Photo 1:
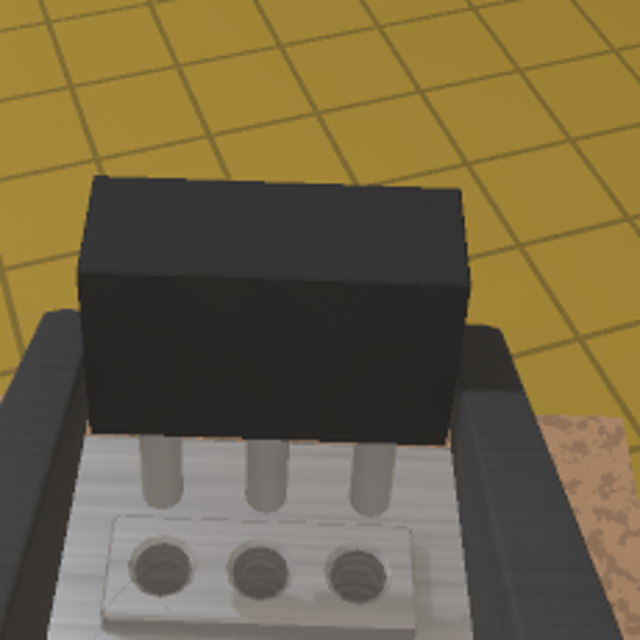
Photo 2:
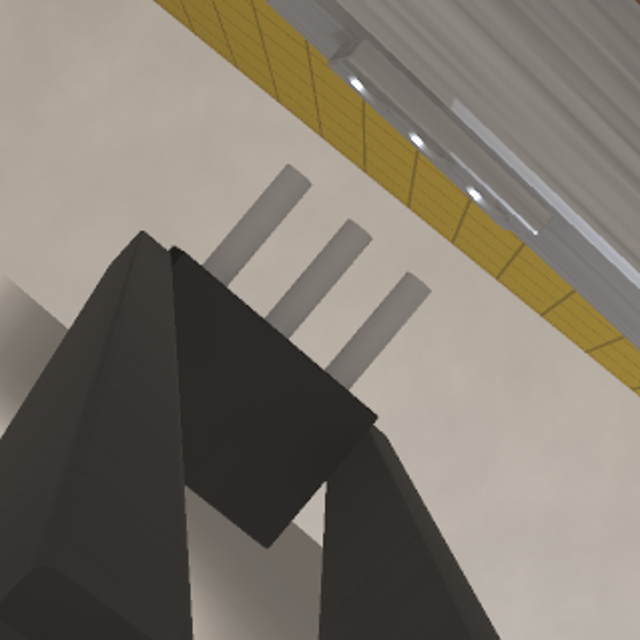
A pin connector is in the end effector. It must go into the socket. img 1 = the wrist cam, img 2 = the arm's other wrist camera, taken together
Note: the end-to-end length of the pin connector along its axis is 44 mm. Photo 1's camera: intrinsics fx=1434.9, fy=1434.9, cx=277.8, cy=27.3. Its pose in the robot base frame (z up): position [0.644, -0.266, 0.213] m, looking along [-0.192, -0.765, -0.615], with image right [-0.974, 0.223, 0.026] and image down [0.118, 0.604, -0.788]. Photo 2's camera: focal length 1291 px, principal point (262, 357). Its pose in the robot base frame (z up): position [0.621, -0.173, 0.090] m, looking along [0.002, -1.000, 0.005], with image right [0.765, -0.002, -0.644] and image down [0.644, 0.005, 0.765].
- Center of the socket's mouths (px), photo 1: (260, 568)
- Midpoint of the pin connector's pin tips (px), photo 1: (266, 495)
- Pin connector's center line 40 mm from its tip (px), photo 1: (274, 256)
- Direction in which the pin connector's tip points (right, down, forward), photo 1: [-0.03, 0.79, 0.61]
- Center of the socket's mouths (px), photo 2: (430, 149)
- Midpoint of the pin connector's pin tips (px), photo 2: (360, 229)
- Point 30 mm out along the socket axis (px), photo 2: (297, 308)
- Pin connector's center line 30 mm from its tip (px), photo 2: (227, 387)
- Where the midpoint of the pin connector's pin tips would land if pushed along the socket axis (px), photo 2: (428, 148)
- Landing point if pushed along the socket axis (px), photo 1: (263, 568)
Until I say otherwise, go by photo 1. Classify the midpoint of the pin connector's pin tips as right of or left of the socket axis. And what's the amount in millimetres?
Right, 0.4 mm
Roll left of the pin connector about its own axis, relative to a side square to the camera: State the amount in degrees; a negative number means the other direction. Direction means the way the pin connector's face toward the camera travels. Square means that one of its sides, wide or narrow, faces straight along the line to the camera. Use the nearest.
0
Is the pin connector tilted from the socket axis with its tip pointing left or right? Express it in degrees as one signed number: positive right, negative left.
0
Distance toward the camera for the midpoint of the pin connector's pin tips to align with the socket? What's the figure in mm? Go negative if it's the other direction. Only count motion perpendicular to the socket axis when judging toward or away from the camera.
0.0
